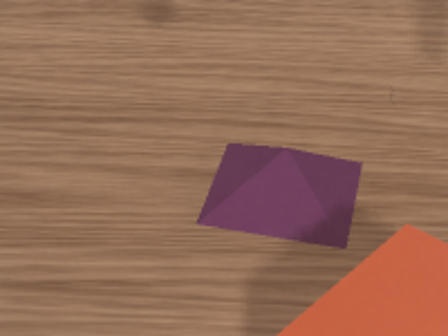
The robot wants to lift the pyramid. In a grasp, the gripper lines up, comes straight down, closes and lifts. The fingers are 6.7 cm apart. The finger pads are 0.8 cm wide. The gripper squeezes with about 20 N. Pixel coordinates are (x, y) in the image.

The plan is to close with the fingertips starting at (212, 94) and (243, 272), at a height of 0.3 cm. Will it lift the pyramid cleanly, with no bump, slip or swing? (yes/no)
no
